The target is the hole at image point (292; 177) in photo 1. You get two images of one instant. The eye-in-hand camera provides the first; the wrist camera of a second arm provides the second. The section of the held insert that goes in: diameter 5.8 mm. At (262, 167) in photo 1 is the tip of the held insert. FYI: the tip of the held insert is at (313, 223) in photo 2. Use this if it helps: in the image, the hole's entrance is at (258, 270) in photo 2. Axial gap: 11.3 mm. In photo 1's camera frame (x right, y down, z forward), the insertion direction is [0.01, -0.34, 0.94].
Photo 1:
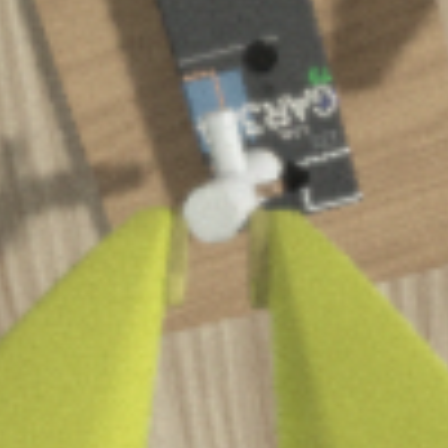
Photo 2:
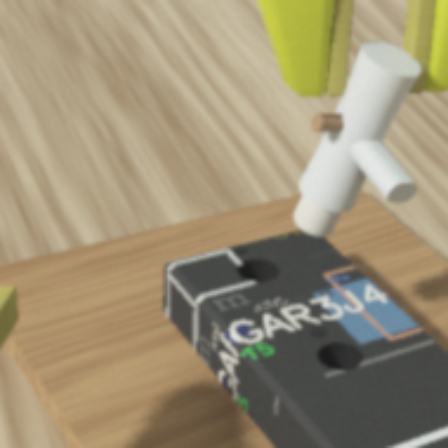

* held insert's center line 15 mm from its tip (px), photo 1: (236, 192)
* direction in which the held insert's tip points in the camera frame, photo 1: [0.29, -0.22, 0.93]
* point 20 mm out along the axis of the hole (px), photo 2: (265, 147)
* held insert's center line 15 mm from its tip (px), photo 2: (355, 134)
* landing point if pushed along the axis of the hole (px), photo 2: (307, 292)
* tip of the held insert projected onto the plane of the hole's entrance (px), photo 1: (260, 142)
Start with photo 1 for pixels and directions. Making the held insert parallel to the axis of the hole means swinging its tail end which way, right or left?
right
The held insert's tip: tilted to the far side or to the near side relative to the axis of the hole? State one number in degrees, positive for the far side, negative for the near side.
9
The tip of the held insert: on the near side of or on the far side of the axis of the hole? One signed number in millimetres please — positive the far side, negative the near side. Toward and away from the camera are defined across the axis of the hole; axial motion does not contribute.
-7
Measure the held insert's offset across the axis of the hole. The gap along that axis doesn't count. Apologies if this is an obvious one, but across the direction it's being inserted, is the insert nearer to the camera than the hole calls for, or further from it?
nearer
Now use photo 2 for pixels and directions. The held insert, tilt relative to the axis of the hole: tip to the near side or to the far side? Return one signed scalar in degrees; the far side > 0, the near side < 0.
2
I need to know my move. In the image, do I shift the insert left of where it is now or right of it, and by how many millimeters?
Left of it, 7 mm
